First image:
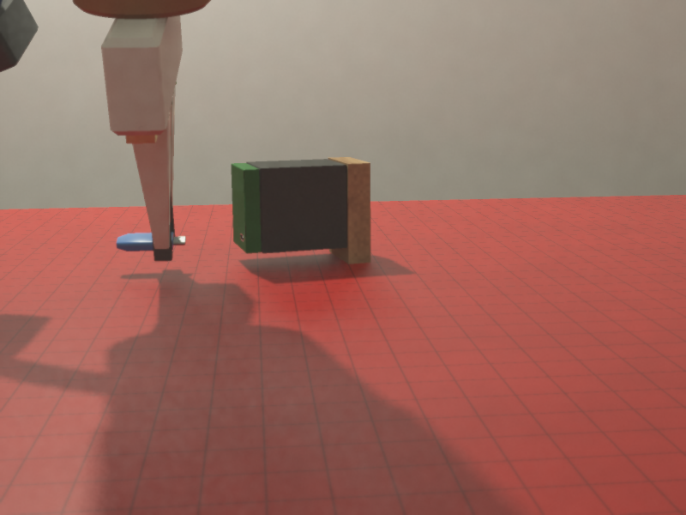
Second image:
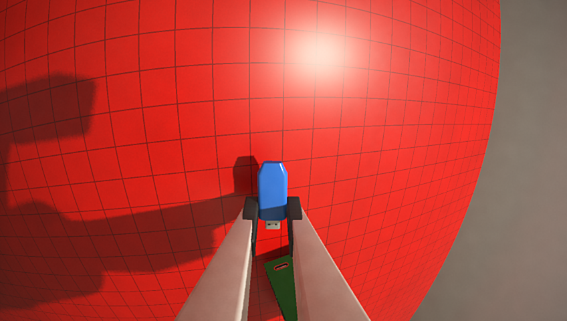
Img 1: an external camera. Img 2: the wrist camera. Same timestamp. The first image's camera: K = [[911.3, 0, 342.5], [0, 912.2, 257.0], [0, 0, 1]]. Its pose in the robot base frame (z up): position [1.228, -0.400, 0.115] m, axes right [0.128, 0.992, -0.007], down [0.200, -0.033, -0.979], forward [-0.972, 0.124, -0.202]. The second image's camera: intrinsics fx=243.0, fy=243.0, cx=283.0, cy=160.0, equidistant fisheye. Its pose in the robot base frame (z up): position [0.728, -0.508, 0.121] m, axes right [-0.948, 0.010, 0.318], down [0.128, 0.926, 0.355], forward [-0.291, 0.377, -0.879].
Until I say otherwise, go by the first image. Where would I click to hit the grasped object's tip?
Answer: (185, 240)
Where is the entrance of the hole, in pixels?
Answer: (242, 237)
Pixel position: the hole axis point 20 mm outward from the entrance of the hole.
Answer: (208, 239)
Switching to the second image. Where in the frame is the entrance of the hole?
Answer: (281, 266)
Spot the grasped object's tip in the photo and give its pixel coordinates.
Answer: (272, 227)
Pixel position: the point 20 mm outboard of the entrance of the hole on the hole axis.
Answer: (274, 245)
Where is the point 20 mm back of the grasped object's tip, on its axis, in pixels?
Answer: (272, 196)
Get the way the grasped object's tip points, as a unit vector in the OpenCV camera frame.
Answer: [-0.02, 0.93, 0.36]
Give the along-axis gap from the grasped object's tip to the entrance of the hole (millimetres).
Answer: 33.0
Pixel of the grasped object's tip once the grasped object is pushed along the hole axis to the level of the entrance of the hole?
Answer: (283, 265)
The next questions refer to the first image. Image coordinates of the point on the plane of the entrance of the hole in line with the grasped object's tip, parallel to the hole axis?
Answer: (241, 237)
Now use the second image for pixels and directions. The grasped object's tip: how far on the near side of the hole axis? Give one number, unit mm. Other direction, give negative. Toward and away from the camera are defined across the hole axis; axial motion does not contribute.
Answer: -0.2
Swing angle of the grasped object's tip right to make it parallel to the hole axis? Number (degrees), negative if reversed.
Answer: 12
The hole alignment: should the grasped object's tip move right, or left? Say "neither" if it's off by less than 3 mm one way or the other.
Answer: neither
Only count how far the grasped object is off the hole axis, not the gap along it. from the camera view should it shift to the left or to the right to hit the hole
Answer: to the left
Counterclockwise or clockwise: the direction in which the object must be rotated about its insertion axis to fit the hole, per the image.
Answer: counterclockwise
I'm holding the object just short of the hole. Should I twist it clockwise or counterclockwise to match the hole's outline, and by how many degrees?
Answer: Counterclockwise, 17 degrees.
